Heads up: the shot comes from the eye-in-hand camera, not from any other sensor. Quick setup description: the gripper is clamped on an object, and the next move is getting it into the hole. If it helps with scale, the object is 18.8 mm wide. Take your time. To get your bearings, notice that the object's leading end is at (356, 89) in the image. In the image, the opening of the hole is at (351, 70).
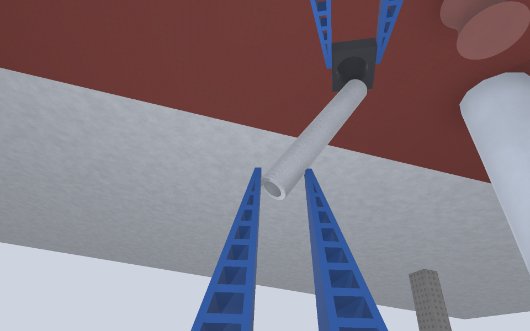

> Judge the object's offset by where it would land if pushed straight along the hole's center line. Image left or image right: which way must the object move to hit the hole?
Image left
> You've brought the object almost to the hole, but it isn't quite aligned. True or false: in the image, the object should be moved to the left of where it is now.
True
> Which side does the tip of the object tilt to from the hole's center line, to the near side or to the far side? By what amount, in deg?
far side, 10°
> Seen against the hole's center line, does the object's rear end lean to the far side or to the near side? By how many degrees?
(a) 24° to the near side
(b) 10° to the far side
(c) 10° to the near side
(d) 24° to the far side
c
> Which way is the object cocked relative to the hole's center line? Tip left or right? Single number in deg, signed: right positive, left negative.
25
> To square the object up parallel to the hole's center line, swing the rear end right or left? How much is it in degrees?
right, 25°
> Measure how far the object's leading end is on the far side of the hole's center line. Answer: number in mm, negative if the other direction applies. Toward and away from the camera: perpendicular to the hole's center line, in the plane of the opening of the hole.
16
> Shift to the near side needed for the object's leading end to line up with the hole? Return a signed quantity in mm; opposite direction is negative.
16
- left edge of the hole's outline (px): (336, 74)
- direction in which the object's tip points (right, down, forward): [0.57, -0.62, 0.54]
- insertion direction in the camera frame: [0.14, -0.75, 0.65]
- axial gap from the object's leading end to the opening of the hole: 4 mm
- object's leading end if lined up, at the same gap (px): (352, 73)
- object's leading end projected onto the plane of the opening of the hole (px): (355, 86)
